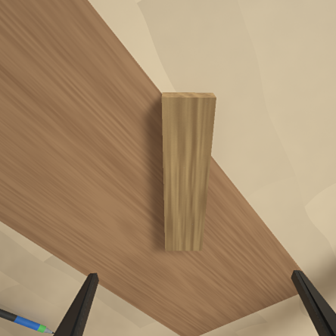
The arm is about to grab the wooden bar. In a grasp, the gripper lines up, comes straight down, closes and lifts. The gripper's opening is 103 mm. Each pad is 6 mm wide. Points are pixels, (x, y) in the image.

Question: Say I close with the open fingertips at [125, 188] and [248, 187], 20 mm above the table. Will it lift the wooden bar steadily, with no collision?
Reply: No
